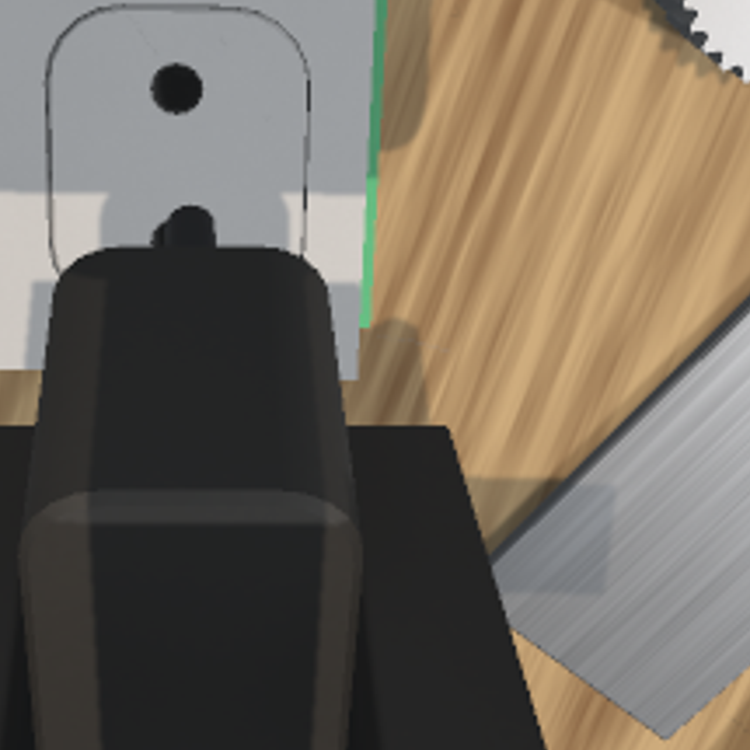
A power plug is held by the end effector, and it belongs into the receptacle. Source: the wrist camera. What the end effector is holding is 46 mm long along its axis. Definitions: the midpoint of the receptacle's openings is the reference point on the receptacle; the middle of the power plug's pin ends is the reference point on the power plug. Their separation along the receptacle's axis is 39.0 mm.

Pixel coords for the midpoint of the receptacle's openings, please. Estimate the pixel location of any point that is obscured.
[176, 167]

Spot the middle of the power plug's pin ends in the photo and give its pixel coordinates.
[190, 307]

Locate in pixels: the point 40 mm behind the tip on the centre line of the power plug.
[190, 636]

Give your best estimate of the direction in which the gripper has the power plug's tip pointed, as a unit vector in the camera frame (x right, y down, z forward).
[0.00, -0.56, 0.83]

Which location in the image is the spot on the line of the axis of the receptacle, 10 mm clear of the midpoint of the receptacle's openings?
[170, 193]

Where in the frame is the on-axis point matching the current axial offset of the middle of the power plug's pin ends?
[148, 287]

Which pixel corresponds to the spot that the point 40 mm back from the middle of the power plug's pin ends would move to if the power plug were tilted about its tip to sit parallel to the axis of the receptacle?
[157, 526]

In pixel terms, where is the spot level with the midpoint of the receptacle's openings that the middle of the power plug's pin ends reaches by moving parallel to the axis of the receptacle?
[209, 182]

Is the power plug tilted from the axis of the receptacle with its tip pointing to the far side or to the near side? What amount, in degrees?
near side, 13 degrees

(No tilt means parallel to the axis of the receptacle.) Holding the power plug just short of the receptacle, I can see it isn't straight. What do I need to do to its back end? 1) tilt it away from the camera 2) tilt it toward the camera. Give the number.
2

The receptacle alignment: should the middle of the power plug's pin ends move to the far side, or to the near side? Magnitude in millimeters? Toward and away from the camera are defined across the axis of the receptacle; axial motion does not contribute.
near side, 1 mm

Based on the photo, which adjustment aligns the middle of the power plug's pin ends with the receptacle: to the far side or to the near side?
near side
